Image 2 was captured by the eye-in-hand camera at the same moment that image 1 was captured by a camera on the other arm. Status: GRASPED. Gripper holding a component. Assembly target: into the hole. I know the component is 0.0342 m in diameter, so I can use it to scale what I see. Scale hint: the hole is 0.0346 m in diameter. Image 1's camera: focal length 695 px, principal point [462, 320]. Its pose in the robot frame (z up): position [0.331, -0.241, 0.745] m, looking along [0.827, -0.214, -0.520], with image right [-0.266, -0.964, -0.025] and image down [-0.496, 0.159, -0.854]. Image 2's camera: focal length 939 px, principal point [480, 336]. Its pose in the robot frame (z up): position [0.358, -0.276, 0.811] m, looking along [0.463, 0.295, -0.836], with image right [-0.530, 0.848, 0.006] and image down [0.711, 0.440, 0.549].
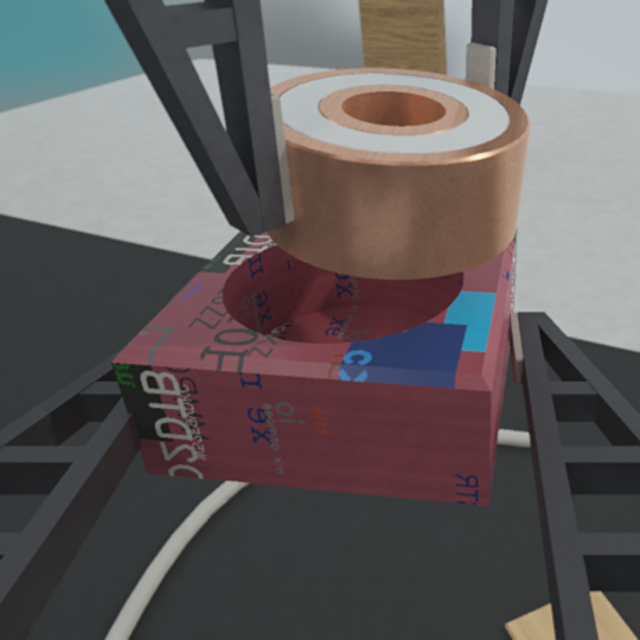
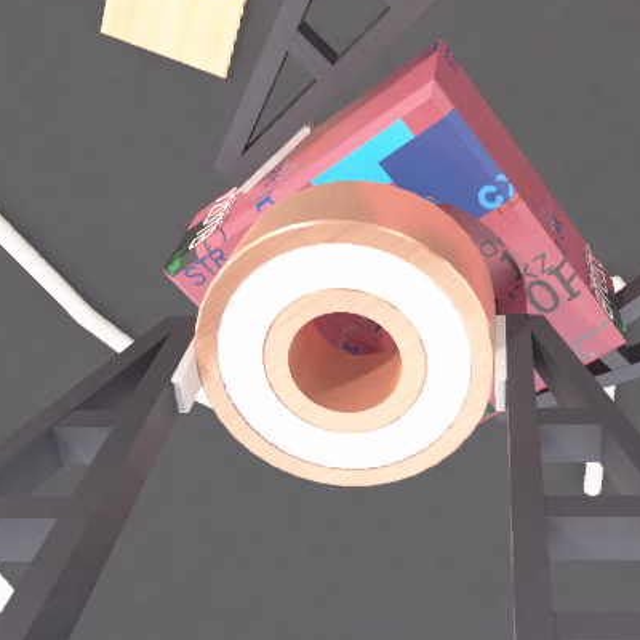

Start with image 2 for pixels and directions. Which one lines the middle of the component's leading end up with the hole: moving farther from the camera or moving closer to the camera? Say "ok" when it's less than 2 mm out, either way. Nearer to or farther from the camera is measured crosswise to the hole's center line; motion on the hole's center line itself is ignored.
farther

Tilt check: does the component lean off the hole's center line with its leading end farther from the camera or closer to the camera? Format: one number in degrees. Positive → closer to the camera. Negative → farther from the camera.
-6

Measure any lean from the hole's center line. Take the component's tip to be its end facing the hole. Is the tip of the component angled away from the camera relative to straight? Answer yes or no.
yes

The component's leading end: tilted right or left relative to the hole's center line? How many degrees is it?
right, 1°

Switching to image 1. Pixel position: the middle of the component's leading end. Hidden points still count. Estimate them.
[392, 212]

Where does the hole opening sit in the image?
[345, 278]

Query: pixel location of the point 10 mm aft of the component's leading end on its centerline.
[393, 142]

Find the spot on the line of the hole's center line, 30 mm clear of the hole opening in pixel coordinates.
[323, 62]

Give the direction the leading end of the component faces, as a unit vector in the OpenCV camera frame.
[-0.08, 0.81, 0.58]

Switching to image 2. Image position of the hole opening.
[404, 308]

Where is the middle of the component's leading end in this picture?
[361, 310]

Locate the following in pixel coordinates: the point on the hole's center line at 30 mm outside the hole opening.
[383, 444]

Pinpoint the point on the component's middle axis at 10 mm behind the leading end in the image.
[350, 345]

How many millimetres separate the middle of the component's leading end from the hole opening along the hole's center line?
10.5 mm

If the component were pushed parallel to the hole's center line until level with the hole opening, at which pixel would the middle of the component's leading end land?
[369, 270]

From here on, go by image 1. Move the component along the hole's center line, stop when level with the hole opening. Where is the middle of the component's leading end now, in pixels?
[396, 281]

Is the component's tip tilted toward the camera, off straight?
No.

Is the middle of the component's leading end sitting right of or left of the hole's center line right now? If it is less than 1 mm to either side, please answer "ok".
right
